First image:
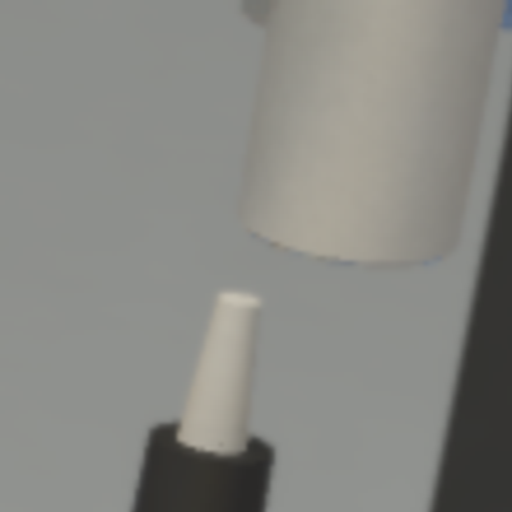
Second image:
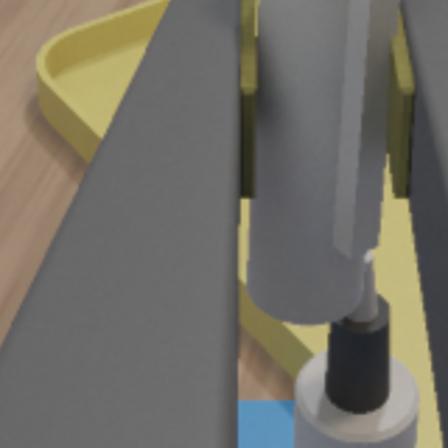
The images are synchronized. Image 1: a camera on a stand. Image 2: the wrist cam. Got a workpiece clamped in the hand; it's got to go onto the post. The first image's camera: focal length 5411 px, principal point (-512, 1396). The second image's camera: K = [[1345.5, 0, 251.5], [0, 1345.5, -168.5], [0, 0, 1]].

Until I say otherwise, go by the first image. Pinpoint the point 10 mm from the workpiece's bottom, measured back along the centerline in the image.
(381, 33)
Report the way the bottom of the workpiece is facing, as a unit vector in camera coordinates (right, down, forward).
[-0.09, 0.86, 0.50]
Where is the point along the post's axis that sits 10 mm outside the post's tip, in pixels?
(278, 95)
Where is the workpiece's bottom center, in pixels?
(346, 232)
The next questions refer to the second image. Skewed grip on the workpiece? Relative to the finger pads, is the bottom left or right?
Left
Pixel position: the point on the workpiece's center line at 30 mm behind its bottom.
(321, 8)
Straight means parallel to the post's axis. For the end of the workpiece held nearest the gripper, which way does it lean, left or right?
right
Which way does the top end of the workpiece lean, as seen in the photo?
Right
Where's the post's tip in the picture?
(362, 255)
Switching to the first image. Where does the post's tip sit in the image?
(239, 299)
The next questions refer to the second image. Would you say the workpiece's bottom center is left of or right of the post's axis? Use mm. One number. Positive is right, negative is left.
-5.6
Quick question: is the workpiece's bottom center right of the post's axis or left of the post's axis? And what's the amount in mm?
Left, 5.6 mm
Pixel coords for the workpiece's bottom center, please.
(304, 287)
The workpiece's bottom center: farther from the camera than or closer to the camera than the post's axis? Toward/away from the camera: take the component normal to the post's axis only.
Closer
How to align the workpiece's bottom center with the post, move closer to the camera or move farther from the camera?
Farther
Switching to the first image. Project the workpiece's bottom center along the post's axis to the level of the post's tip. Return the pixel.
(338, 275)
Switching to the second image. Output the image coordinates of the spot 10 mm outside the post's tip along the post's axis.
(366, 174)
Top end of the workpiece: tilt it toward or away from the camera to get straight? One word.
toward
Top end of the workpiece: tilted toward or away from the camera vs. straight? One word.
away
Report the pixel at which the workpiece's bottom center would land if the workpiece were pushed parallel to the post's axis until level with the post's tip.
(304, 305)
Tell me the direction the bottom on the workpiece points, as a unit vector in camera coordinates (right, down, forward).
[-0.04, 0.94, 0.35]
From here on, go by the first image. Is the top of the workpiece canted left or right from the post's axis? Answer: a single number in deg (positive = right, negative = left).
-1
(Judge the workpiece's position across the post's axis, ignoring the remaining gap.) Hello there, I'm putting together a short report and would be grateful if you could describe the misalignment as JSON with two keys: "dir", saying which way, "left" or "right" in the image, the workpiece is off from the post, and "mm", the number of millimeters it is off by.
{"dir": "right", "mm": 4.5}
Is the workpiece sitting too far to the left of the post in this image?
No
